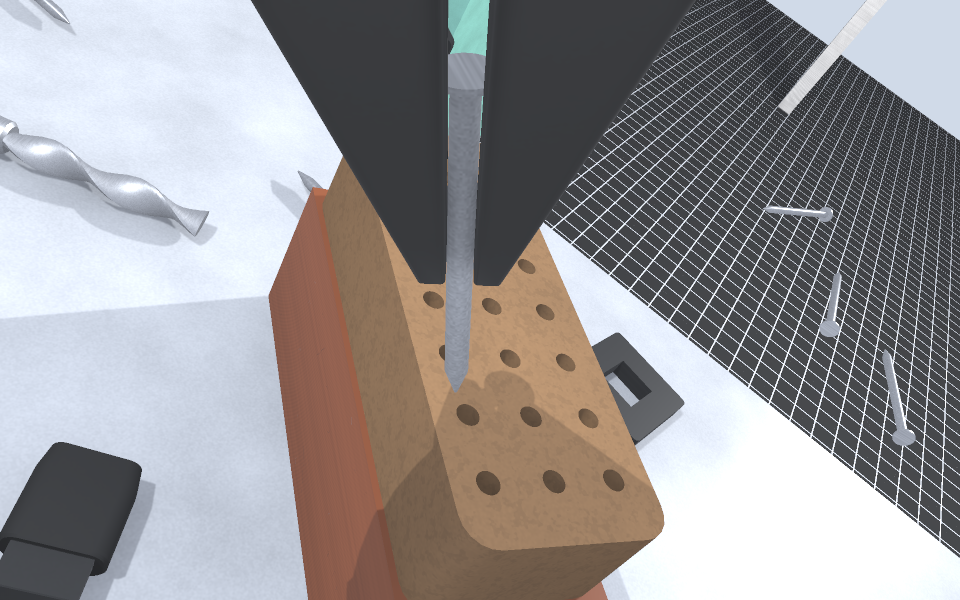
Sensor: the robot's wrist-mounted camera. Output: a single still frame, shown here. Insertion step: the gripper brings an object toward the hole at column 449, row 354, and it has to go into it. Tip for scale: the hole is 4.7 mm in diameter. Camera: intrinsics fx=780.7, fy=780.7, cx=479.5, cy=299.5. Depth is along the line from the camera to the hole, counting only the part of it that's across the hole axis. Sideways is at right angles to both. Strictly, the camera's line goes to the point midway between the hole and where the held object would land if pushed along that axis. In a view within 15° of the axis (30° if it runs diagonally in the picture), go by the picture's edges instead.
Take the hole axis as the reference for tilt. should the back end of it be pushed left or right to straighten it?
right
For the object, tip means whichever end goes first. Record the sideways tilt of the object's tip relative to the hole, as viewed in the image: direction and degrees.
Right, 21°
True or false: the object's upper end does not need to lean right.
false
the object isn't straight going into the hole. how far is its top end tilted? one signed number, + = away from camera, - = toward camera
-11°
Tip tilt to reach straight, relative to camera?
11° toward the camera.
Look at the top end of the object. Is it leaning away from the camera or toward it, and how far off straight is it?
Toward the camera, 11 degrees
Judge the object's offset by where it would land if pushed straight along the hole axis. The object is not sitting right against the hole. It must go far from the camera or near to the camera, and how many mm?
Far from the camera, by 12.3 mm.
